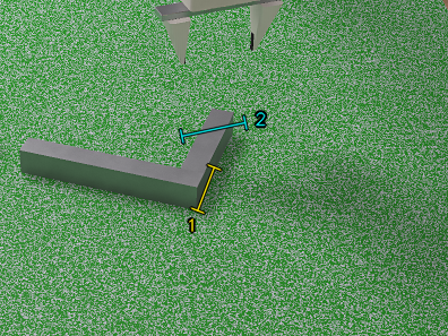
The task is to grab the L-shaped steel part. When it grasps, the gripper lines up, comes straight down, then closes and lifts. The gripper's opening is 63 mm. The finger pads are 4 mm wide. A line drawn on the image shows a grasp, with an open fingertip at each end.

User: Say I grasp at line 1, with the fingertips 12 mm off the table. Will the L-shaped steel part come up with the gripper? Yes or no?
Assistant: No
